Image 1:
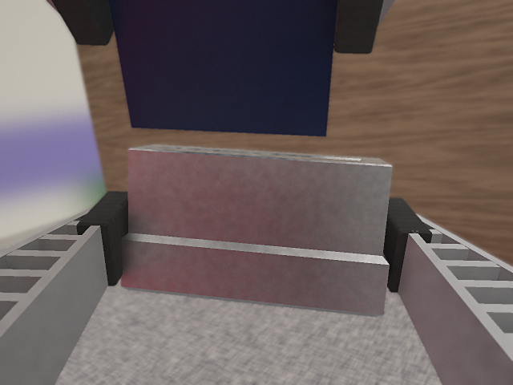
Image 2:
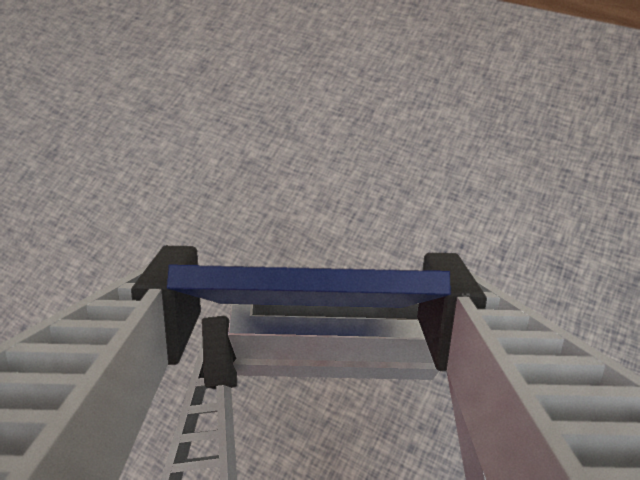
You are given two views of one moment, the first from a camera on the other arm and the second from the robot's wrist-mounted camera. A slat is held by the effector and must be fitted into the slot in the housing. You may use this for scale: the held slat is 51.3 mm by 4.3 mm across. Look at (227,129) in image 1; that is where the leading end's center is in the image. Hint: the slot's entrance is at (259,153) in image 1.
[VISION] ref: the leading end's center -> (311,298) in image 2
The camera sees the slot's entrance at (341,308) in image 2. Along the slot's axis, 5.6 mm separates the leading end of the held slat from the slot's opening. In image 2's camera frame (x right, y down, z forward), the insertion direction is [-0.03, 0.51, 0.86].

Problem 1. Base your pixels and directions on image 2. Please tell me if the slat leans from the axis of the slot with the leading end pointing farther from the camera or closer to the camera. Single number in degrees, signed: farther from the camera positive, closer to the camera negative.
20
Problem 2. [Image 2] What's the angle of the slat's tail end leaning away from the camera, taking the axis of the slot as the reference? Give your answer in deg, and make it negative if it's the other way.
-20
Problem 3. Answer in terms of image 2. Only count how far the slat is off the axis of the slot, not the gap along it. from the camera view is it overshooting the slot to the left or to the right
to the left
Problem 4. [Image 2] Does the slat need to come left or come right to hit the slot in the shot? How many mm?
Right, 9 mm
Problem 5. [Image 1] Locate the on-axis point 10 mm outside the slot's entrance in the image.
(261,114)
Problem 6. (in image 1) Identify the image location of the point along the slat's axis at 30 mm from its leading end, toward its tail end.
(221,4)
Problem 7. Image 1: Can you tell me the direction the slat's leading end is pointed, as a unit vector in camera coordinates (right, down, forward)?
[0.01, 0.86, 0.51]
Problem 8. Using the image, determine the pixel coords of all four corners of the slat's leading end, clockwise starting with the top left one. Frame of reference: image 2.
(220,288), (401,292), (401,307), (220,303)
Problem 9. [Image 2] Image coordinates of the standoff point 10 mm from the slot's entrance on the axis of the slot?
(343,294)
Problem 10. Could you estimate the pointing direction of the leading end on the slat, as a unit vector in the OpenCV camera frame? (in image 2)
[-0.01, 0.18, 0.98]
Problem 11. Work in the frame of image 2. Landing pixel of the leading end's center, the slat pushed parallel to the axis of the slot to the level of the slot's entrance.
(311,306)
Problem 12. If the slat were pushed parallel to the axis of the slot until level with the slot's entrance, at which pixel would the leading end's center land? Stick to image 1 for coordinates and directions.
(226,151)
